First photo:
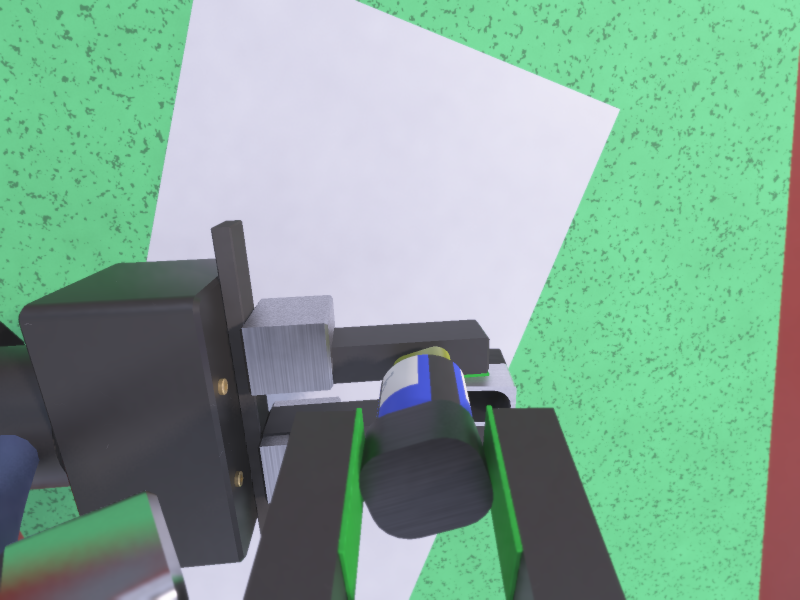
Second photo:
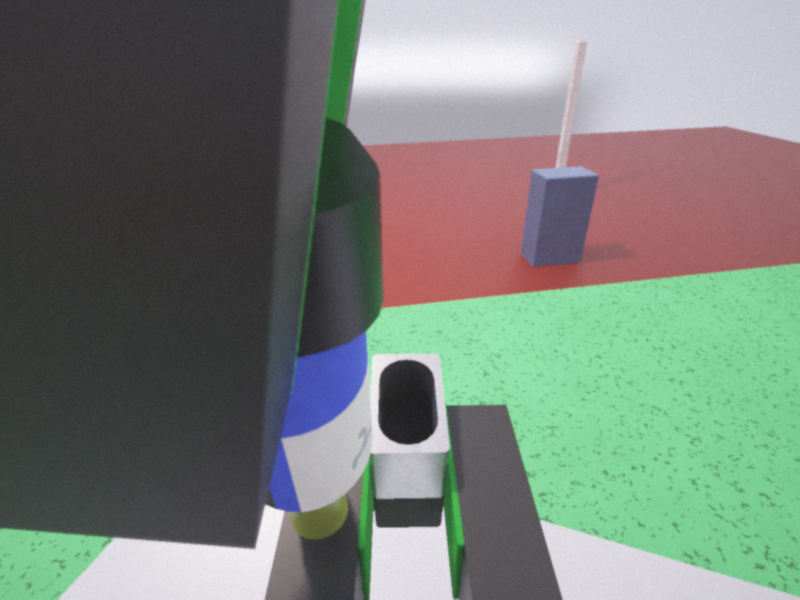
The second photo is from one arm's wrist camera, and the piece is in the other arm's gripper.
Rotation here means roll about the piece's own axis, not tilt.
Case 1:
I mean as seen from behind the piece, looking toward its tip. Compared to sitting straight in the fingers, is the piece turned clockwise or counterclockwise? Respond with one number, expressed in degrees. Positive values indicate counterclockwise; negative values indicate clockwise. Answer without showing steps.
18

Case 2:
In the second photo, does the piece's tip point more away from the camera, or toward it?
Away
